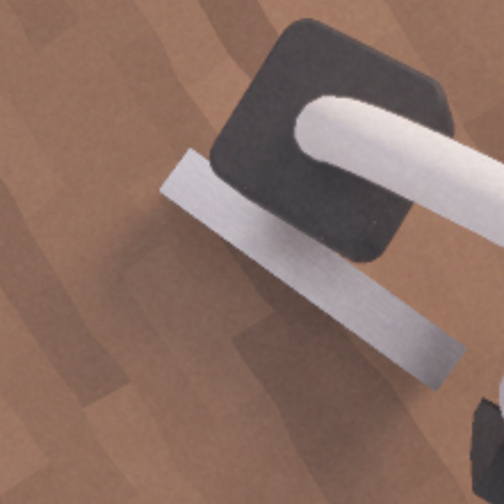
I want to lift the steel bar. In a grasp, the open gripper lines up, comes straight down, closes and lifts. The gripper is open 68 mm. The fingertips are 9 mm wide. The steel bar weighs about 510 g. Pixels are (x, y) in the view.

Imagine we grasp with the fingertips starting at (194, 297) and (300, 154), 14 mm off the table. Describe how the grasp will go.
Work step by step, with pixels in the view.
Way in: clear.
The fingers overlap it by 13 mm from their tips.
Width at the pads: 19 mm
Once gripped, the pads press on it head-on.
Weight: about 510 g
Center of mass: (310, 269), 29 mm horizontally from the middle of where it's gripped
The pads can hold that.
Answer: It's held firmly, and lifts cleanly.
